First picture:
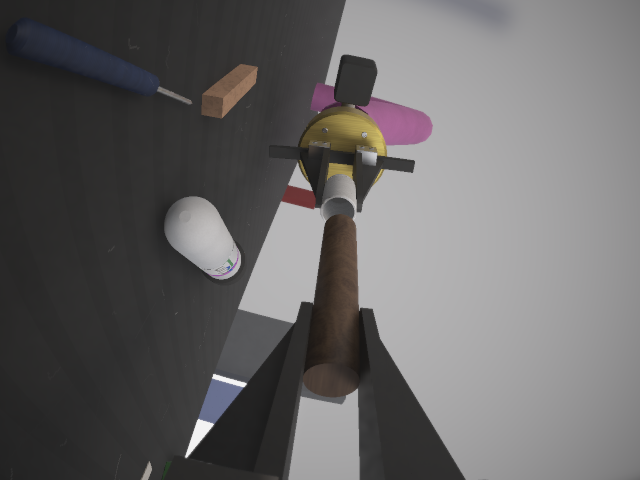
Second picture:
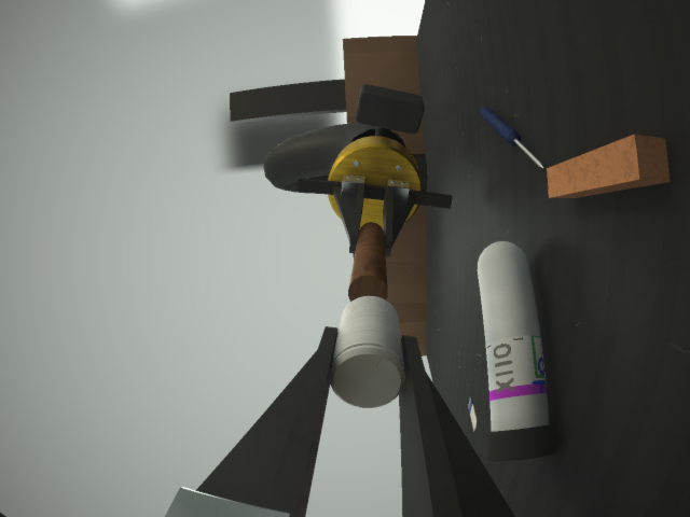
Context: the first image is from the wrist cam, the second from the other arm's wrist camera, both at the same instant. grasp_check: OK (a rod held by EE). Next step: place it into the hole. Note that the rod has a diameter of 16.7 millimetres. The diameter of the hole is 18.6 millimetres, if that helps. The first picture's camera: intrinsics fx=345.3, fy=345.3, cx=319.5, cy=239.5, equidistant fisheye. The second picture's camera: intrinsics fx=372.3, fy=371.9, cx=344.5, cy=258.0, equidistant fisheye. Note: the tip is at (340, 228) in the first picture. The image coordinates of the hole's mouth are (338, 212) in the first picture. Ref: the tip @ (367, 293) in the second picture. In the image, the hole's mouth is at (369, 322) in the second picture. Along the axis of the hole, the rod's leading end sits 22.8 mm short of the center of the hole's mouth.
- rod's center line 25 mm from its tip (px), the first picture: (338, 253)
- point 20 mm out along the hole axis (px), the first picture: (337, 228)
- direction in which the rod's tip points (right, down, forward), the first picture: [0.07, -0.49, 0.87]
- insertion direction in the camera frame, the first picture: [0.08, -0.51, 0.86]
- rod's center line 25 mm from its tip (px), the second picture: (369, 272)
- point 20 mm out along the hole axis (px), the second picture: (370, 300)
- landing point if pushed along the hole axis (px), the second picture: (366, 317)
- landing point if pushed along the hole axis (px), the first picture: (341, 209)
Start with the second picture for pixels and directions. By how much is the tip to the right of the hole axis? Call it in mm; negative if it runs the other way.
-1.2
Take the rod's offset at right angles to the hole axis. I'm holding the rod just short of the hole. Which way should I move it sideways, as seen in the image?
Right.
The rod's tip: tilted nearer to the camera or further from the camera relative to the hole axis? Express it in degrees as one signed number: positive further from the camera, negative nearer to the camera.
1.6
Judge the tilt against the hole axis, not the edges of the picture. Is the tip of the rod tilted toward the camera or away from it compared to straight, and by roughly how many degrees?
Away from the camera, 1.6°
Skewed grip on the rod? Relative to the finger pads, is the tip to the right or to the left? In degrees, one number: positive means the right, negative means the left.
0.0
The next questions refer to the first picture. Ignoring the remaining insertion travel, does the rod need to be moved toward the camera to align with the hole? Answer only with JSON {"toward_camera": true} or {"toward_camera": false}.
{"toward_camera": false}
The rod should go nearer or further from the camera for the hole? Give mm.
Further, 1.7 mm.
